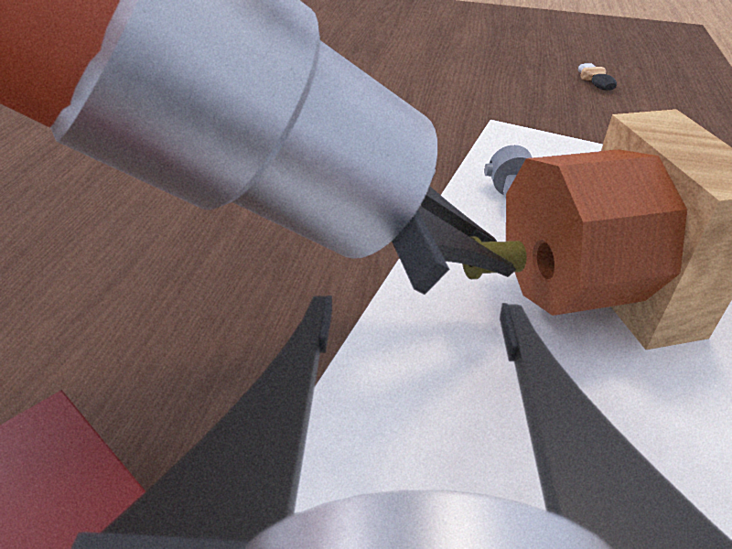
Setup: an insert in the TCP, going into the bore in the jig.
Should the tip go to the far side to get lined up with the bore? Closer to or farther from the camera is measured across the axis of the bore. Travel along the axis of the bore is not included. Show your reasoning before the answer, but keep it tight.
Tip at [518, 256], bore at [543, 261]
Gap along the axis ≈ 9.3 mm
Pushed straight in, it lands at [537, 253]
Its miss has a component of 4.4 px to the far side
Scale that way ≈ 1.12 px/mm
Offset = 4.4 / 1.12 = 3.9 mm
Final answer: no

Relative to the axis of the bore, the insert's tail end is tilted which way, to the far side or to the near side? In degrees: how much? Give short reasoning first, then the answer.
If it were straight, the insert would be seen about 64° from end-on
It's seen about 60° from end-on
Its tail end leans 64 - 60 = 4° to the near side, so its tip points to the far side
Final answer: 4° to the near side

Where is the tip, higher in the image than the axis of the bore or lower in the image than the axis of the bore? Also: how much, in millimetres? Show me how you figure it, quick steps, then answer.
Tip at [518, 256], bore at [543, 261]
Gap along the axis ≈ 9.3 mm
Pushed straight in, it lands at [537, 253]
Its miss has a component of 8.1 px toward the top of the picture
Scale that way ≈ 2.27 px/mm
Offset = 8.1 / 2.27 = 3.6 mm
Final answer: 3.6 mm higher
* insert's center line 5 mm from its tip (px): [508, 256]
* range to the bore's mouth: 27.2 cm
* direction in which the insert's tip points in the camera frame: [0.96, -0.04, 0.28]
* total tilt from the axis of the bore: 7°
